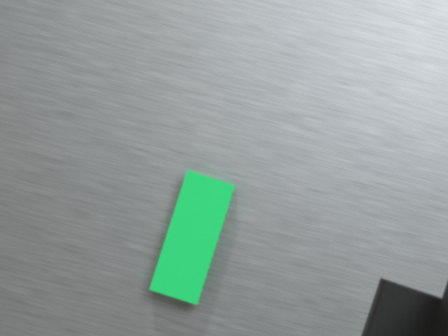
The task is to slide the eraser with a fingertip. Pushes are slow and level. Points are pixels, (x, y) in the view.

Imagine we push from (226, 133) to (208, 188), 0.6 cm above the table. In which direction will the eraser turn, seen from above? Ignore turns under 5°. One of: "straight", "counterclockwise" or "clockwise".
straight
